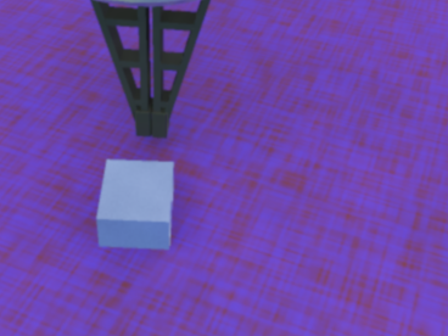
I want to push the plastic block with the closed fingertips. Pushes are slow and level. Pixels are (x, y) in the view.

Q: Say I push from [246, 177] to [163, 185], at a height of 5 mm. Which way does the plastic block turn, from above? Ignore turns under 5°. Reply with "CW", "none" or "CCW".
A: CCW
